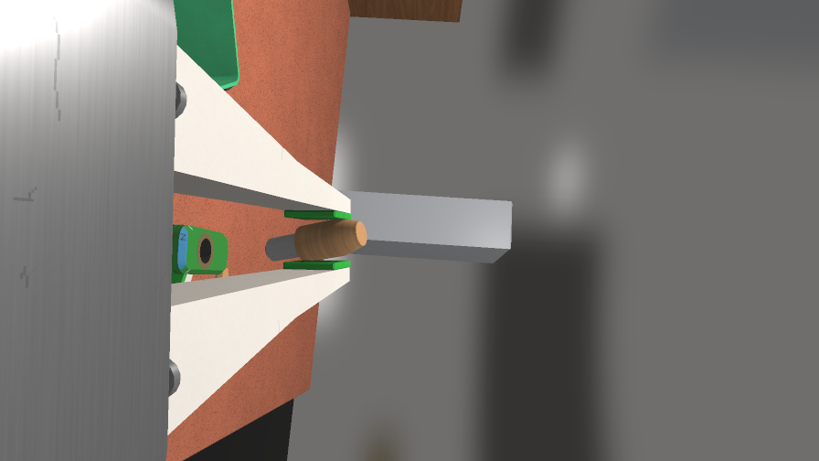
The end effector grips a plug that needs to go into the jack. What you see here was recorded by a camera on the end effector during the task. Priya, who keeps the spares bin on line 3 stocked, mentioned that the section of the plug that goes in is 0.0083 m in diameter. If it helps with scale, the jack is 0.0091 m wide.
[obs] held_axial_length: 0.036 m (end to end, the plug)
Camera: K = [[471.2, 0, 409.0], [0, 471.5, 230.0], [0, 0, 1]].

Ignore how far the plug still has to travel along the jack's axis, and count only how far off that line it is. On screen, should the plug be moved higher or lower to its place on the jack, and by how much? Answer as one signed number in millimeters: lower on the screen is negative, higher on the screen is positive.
-0.6 mm
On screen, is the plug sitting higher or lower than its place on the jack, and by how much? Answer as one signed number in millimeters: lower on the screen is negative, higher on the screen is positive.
+0.6 mm
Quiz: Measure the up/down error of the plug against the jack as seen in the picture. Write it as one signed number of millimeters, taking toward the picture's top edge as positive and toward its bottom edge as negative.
+0.6 mm
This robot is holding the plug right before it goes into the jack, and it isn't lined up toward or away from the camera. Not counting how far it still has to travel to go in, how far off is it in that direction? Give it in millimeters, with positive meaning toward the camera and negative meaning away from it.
+2.4 mm
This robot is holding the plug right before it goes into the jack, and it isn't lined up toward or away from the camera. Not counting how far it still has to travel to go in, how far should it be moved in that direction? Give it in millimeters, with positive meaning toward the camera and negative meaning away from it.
-2.4 mm
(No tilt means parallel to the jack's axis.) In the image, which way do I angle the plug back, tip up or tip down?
Tip up
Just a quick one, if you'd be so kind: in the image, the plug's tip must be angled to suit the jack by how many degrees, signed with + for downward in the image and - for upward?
-10°
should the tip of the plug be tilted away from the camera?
no
